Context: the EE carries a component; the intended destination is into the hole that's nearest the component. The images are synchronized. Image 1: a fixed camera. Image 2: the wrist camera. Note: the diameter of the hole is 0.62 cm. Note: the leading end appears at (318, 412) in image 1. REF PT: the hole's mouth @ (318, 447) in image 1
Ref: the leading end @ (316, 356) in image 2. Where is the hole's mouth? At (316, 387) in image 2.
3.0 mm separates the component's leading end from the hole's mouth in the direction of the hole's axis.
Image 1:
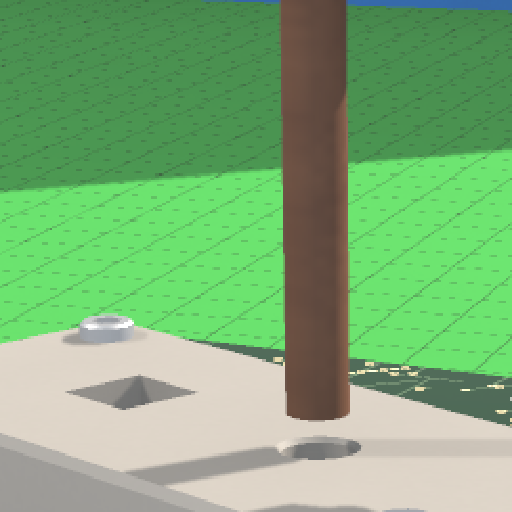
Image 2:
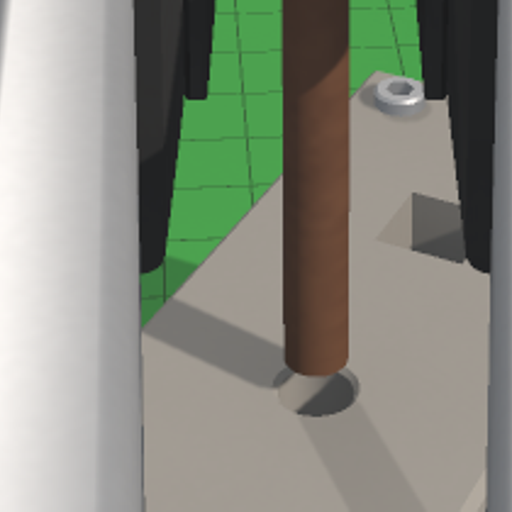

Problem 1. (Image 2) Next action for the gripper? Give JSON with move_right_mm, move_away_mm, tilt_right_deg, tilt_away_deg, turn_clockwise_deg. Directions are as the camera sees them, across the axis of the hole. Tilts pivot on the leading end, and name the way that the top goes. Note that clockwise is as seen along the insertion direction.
{"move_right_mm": 0.0, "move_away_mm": 0.0, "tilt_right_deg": 0, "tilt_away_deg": 0, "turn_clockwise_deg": 0}
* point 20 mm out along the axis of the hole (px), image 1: (315, 209)
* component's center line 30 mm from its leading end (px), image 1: (313, 47)
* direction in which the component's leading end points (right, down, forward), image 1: [0.01, 0.94, 0.33]
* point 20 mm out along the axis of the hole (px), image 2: (316, 173)
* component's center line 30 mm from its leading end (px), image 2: (316, 26)
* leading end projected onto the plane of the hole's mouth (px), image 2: (316, 387)
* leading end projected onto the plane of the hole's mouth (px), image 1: (318, 447)
